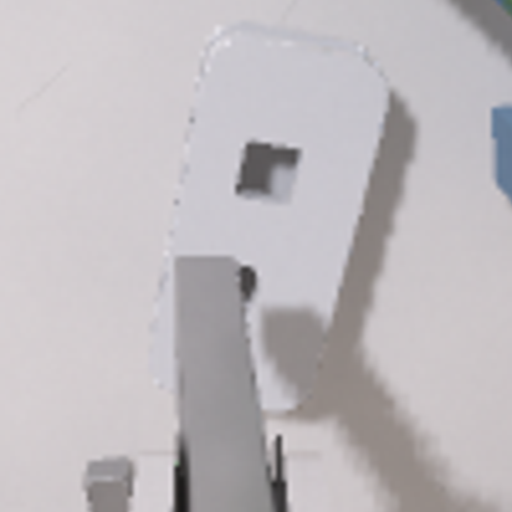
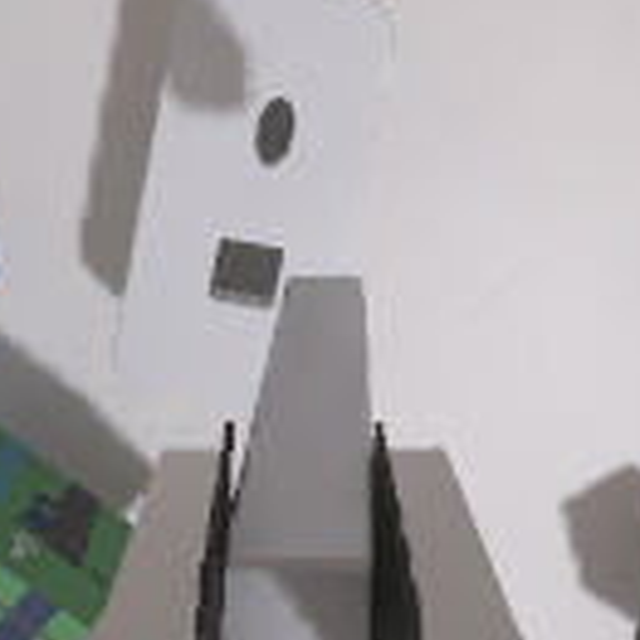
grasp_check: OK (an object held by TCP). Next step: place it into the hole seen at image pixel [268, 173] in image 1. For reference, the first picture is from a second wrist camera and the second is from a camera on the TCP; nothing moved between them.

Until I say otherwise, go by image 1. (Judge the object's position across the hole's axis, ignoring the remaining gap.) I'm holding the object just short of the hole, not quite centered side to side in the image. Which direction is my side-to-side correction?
Rightward.
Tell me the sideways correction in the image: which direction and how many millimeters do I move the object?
Right, 13.4 mm
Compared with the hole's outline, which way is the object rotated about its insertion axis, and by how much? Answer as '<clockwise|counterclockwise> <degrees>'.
counterclockwise 10
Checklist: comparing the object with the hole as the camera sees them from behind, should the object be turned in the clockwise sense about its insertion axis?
Yes
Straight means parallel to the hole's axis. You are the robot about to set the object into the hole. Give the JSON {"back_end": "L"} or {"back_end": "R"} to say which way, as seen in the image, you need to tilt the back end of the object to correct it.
{"back_end": "L"}
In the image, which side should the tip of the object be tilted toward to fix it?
Right
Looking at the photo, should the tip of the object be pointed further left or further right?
It should be pointed further right.
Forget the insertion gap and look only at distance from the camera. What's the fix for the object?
Move it toward the camera.
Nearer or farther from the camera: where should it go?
nearer
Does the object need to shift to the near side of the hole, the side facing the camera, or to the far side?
near
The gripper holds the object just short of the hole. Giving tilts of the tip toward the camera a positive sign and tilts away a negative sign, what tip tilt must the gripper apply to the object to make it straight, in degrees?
-5°
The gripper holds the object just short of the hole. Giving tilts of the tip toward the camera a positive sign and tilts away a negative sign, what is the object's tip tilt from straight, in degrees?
+5°
